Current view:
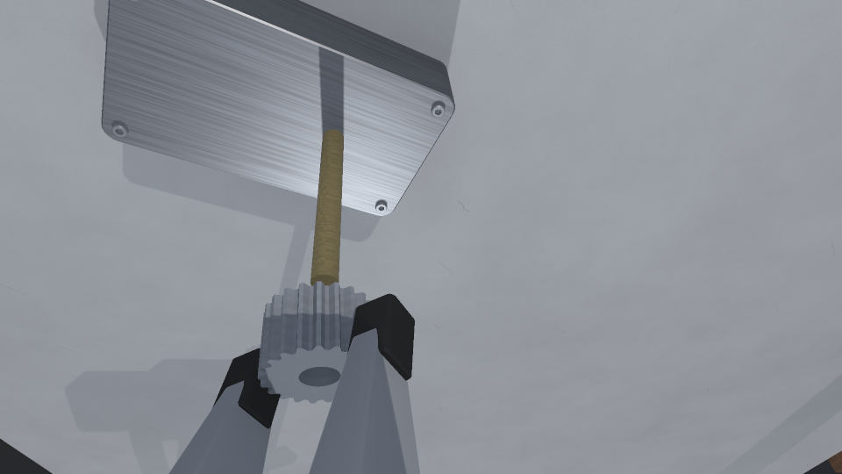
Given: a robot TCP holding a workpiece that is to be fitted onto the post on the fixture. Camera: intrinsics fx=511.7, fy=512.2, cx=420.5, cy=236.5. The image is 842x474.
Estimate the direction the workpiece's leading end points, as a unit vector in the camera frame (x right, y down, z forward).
[-0.12, -0.74, 0.66]
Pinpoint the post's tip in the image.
[324, 282]
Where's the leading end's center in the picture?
[320, 314]
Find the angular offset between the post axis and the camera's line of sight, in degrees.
52.3°
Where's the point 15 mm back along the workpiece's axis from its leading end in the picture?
[319, 372]
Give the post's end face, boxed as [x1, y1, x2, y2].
[310, 274, 338, 291]
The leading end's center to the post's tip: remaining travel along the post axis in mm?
9 mm
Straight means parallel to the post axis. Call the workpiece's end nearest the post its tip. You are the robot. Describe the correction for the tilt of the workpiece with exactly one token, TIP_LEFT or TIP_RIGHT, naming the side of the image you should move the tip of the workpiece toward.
TIP_RIGHT
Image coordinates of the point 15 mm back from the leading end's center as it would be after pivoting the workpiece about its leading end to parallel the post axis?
[316, 372]
